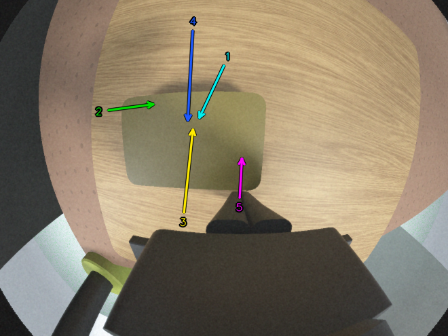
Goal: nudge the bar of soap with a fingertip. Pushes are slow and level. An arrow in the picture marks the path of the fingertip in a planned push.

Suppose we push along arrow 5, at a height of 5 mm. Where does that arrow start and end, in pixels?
From [239, 197] to [241, 158]

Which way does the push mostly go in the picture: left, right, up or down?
up

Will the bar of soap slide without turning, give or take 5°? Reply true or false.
false
